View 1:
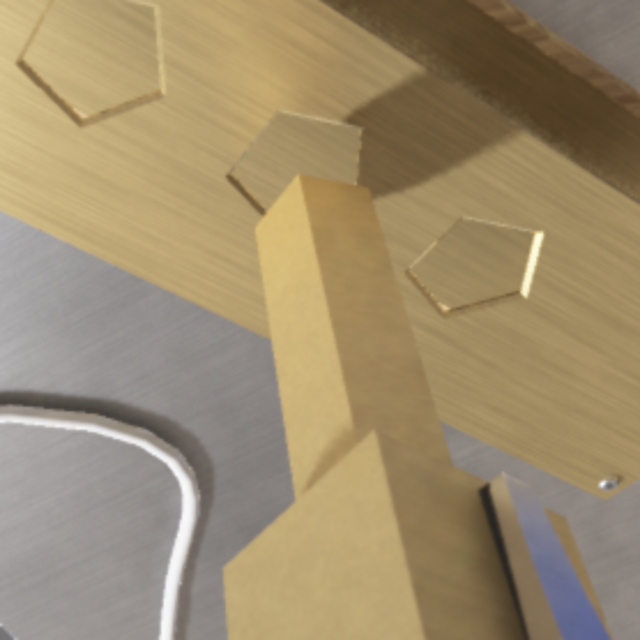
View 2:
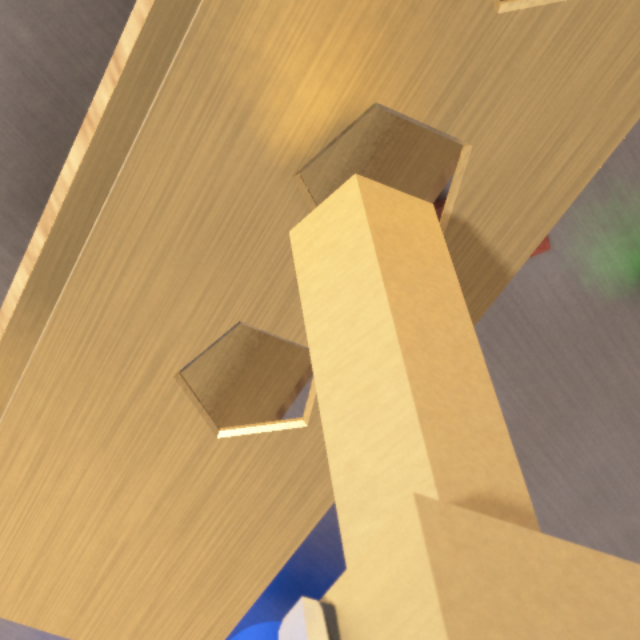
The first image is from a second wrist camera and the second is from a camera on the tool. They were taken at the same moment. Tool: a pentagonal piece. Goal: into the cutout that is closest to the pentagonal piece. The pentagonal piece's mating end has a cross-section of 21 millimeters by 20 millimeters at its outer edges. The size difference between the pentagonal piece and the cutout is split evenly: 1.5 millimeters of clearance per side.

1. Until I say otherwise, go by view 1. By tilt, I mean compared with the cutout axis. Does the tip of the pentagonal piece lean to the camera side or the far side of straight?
It leans to the far side, by 3°.

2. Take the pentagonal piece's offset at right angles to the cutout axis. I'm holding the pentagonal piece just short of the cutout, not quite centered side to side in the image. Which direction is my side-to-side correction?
Leftward.

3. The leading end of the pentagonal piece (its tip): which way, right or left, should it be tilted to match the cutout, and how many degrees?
Right, 3°

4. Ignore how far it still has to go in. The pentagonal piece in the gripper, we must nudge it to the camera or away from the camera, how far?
To the camera, 4.5 mm.
